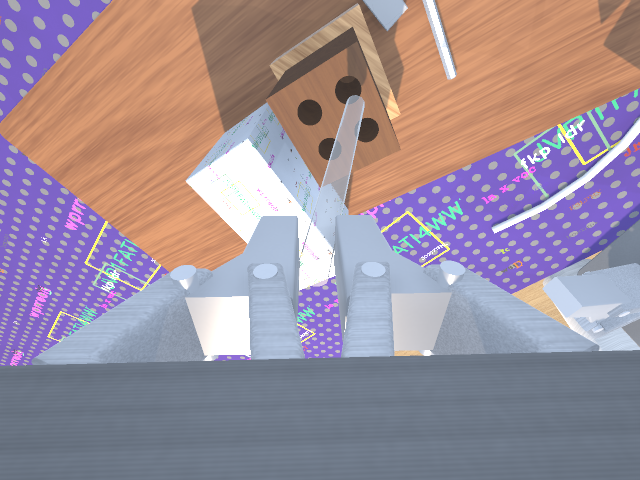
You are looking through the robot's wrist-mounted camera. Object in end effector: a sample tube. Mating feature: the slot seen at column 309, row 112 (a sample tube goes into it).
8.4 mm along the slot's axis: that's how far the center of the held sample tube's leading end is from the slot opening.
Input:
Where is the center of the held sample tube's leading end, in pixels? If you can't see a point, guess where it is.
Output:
(355, 103)
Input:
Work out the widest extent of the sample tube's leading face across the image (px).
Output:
17 px
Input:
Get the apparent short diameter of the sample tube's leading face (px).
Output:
16 px
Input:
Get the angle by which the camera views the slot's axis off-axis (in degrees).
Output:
17°
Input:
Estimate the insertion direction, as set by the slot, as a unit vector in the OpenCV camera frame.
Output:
[0.05, -0.64, 0.76]
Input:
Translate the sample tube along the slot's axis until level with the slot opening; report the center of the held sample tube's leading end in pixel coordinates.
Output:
(355, 98)
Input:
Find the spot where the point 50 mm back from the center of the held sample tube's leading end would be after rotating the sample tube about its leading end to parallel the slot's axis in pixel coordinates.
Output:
(360, 146)
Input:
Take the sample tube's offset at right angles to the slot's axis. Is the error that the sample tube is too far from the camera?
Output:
No
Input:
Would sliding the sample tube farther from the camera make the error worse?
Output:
No
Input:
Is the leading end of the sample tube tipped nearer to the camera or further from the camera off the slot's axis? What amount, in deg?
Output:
nearer, 9°
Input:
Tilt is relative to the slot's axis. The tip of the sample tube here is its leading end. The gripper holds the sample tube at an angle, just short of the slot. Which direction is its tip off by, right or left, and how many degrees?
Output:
Right, 7 degrees
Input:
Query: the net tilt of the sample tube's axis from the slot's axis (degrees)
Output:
12°
